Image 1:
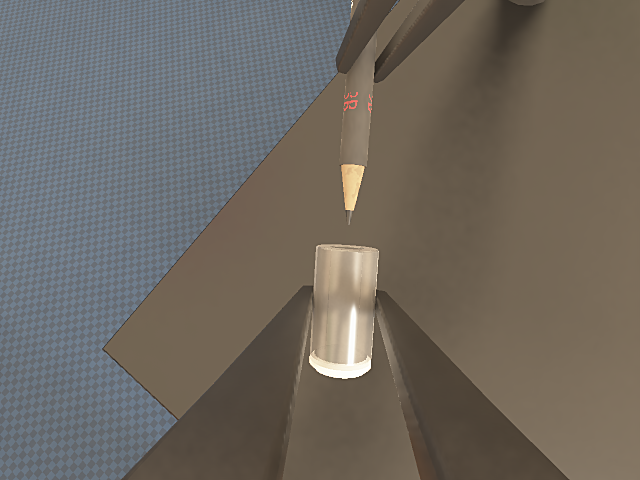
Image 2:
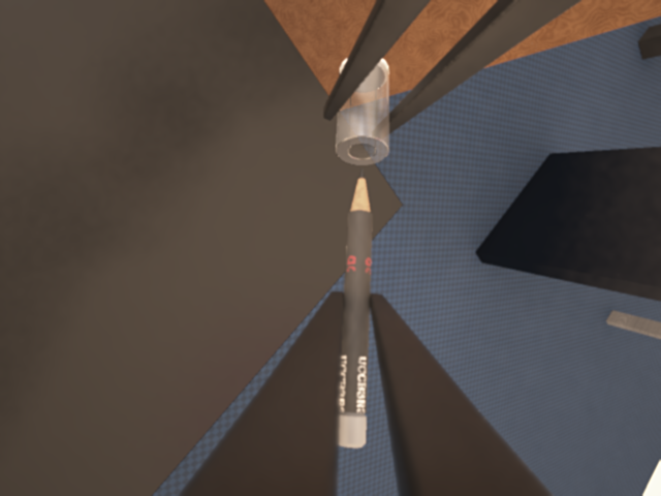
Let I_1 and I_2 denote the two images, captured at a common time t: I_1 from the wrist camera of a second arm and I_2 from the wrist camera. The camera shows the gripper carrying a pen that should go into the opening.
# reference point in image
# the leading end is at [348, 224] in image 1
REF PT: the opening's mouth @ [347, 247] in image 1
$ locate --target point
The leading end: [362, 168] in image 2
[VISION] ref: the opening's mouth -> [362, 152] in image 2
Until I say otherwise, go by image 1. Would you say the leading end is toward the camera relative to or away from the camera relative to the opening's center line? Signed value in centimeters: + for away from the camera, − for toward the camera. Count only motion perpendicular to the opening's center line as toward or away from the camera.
-0.01
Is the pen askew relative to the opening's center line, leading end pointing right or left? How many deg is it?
Left, 1°
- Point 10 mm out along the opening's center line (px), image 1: [349, 214]
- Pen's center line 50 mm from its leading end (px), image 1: [361, 57]
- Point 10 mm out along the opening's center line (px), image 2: [361, 176]
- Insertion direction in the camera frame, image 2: [0.05, -0.94, 0.33]
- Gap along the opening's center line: 0.69 cm
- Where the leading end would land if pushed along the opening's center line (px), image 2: [362, 151]
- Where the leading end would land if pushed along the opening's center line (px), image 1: [347, 247]
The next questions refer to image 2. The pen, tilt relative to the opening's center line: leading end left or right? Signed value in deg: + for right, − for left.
1
